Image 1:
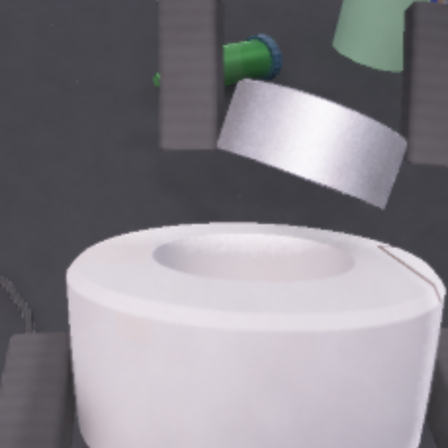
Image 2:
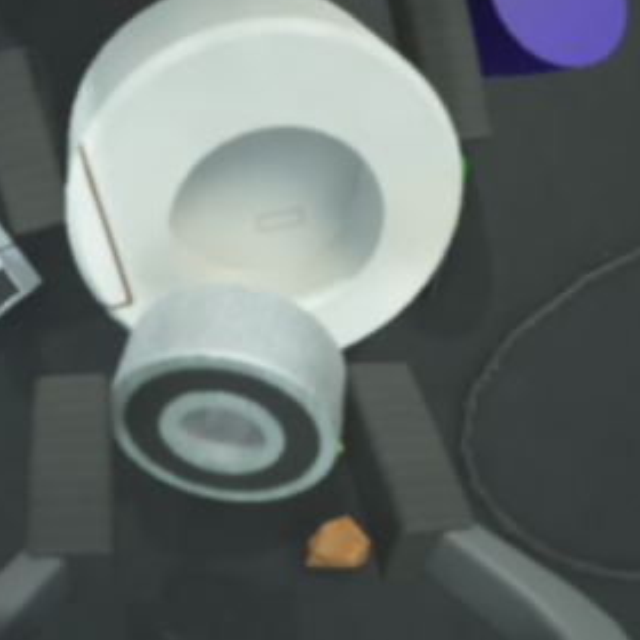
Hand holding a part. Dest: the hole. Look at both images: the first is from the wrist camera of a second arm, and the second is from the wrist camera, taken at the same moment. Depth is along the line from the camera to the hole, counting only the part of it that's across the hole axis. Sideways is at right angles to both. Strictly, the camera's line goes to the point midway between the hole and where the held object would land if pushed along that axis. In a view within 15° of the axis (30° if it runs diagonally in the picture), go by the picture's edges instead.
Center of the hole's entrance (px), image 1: (253, 253)
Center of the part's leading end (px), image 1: (300, 176)
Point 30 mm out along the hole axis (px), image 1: (257, 50)
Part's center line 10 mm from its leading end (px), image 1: (319, 122)
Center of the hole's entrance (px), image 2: (278, 228)
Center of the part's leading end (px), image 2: (235, 367)
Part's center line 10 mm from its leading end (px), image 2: (223, 424)
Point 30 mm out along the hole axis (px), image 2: (337, 377)
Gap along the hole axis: 10 mm
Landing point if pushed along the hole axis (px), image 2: (224, 322)
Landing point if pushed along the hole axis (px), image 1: (297, 235)
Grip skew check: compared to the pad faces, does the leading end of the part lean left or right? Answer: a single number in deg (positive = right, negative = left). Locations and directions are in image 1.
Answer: -17
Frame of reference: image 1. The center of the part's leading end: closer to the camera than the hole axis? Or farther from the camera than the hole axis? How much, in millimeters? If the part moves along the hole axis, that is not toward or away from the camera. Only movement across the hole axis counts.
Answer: 16 mm farther
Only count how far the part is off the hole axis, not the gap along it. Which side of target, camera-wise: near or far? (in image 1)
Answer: Far.
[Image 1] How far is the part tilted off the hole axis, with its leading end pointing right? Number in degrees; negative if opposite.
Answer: -17
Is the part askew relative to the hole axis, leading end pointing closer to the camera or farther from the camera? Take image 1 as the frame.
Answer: Closer
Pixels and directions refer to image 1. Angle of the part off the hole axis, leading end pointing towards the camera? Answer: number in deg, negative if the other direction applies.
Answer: 6
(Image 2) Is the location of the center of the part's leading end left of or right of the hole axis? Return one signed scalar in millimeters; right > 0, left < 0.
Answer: -11
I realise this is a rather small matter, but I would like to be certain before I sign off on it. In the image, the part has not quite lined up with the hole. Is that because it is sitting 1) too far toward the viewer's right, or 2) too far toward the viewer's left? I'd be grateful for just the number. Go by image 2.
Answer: 2
